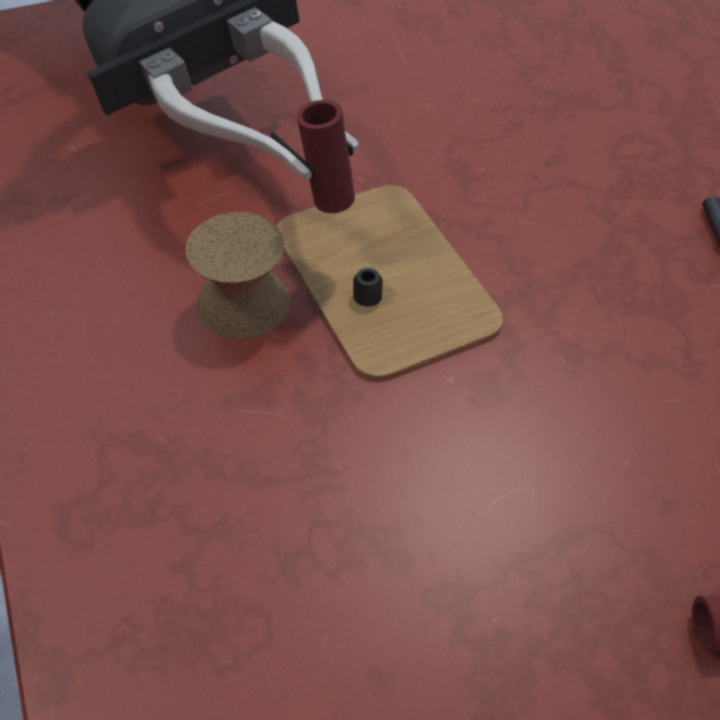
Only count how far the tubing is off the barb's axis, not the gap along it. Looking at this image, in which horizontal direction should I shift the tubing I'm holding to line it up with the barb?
To the right.

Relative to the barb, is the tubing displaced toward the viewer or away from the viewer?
Away from the viewer

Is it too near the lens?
No

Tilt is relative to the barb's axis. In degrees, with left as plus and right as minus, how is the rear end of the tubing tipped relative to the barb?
+7°

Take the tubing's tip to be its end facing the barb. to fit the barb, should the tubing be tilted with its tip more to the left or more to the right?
left

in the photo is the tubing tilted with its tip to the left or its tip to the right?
right
